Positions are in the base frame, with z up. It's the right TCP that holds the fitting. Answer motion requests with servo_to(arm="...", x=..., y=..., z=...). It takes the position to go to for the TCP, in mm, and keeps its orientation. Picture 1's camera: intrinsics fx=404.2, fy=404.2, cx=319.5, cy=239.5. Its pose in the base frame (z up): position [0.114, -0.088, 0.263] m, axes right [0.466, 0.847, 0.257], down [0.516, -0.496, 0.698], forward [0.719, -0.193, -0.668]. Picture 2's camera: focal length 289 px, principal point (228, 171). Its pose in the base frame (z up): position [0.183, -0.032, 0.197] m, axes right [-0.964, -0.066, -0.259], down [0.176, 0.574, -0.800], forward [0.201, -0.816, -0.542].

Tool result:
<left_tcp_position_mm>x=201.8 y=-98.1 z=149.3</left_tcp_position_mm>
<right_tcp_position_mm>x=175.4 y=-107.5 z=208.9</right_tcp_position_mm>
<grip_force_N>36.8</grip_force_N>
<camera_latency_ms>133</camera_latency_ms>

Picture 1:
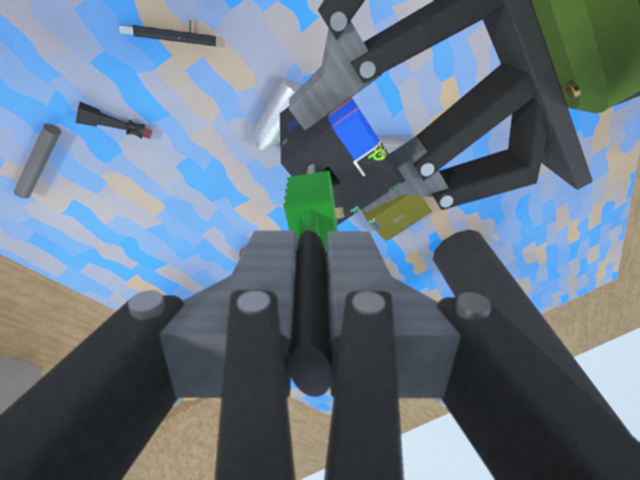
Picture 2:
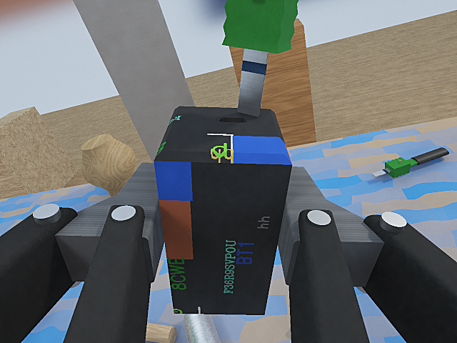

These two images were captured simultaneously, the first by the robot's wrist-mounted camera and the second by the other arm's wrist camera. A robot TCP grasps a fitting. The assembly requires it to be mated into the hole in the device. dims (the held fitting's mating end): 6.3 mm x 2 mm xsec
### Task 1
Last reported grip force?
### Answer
36.8 N

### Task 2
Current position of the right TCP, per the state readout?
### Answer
x=175.4 y=-107.5 z=208.9

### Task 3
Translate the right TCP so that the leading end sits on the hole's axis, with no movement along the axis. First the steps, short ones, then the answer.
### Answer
Now at x=175.4 y=-107.5 z=208.9
Move by x=3.9 y=4.1 z=1.3
x: 175.4 + 3.9 = 179.3
y: -107.5 + 4.1 = -103.4
z: 208.9 + 1.3 = 210.2
So: servo_to(arm="right", x=179.3, y=-103.4, z=210.2)
